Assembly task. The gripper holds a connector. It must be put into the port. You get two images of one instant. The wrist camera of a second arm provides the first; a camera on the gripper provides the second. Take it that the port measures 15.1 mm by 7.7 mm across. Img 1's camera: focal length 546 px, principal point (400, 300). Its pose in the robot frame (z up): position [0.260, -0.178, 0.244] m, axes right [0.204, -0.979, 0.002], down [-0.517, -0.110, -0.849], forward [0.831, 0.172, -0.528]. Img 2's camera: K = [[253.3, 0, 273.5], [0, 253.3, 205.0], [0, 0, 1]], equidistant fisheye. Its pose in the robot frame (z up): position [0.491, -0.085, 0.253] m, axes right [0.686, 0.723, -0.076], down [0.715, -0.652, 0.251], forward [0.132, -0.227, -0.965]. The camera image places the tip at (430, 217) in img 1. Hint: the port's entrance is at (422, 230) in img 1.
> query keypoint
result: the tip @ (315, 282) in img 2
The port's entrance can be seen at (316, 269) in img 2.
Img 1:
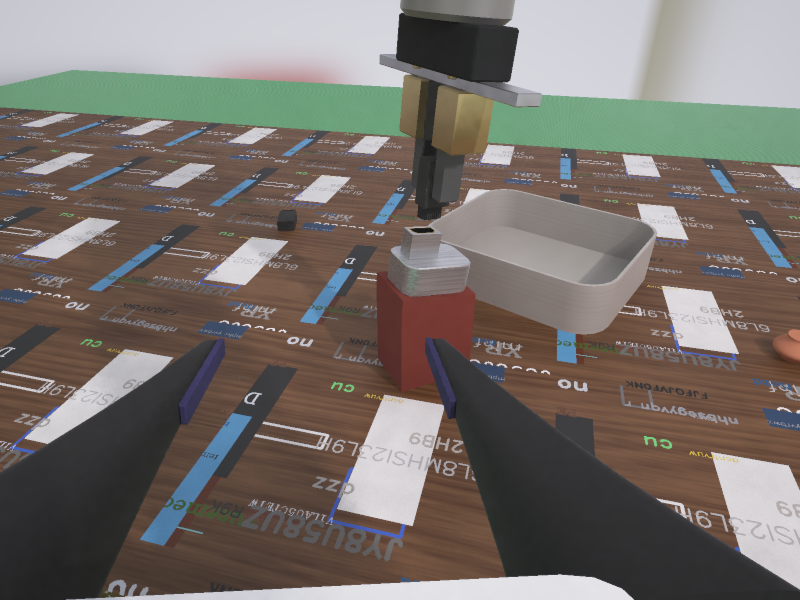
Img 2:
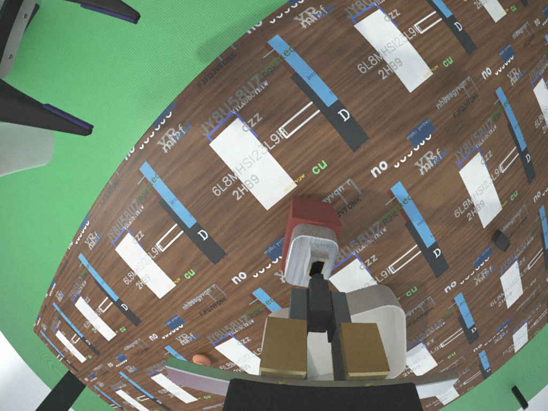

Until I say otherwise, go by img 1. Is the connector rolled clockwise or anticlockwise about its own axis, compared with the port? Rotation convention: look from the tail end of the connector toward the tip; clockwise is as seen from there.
anticlockwise
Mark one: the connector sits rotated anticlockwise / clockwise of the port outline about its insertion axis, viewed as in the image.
anticlockwise
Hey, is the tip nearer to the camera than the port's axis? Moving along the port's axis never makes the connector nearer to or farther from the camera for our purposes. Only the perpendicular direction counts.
no
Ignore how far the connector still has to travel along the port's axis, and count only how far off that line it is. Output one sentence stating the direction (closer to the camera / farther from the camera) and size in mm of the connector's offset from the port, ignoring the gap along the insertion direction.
The connector is 2 mm farther from the camera.
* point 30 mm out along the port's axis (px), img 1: (430, 182)
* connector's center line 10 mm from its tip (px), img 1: (432, 201)
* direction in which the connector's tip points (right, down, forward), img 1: [-0.09, 0.87, 0.49]
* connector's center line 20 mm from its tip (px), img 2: (317, 302)
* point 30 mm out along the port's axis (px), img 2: (318, 301)
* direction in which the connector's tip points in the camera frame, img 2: [0.09, -0.34, 0.94]
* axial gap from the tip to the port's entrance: 8 mm
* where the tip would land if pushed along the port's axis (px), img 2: (315, 274)
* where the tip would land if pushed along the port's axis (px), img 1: (428, 229)
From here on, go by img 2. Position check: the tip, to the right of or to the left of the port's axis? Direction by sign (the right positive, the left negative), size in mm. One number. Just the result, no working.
-1
